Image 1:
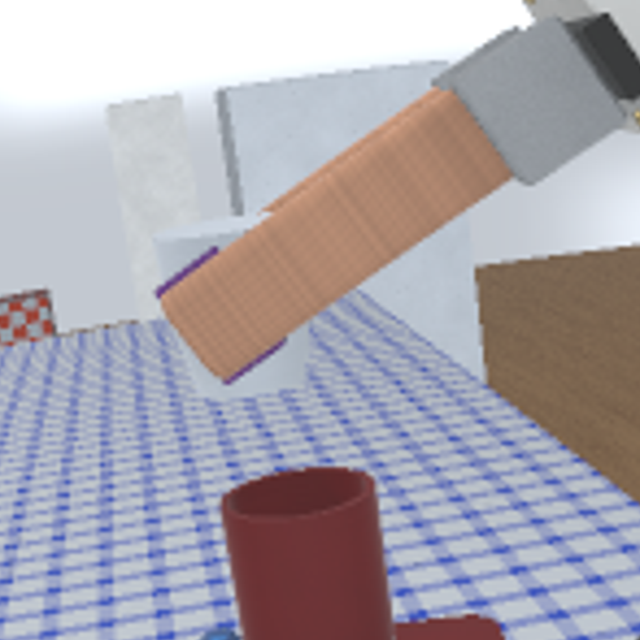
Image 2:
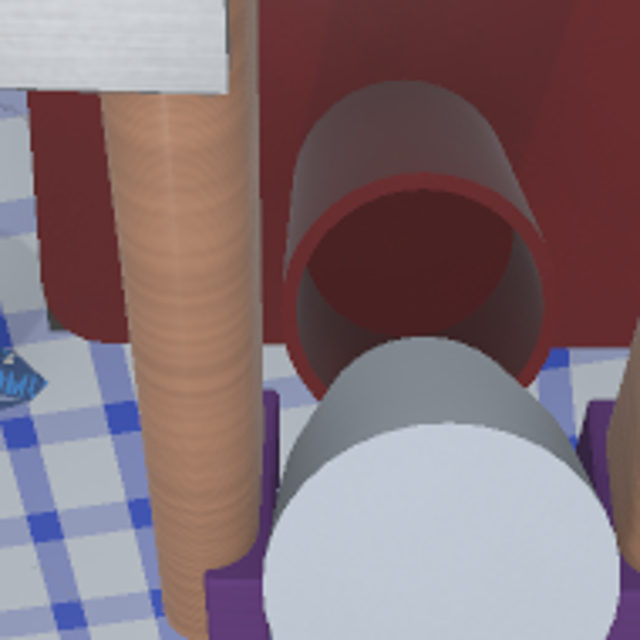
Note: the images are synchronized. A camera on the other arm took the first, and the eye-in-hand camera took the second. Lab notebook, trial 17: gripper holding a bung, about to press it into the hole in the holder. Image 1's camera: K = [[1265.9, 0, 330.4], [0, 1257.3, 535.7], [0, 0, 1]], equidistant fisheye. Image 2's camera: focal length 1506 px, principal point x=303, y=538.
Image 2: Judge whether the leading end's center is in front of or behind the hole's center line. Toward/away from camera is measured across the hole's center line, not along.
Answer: Behind
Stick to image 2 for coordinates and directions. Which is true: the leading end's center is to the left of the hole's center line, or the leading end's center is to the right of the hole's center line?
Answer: Left
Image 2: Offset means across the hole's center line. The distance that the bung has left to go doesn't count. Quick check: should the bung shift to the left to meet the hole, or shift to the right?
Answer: It should shift to the right.
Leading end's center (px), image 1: x=252, y=384
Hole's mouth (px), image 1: x=297, y=492
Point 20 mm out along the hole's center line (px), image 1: x=285, y=411
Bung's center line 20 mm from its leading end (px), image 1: x=239, y=299
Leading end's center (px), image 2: x=421, y=437
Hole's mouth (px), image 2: x=419, y=312
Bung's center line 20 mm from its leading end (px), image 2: x=430, y=510
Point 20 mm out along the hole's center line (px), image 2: x=427, y=364
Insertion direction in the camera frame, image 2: [0.02, -0.45, 0.89]
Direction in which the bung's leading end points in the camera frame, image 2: [0.02, -0.45, 0.89]
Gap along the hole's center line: 27.3 mm
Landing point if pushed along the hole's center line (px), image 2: x=411, y=359
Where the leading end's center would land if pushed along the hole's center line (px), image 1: x=269, y=494
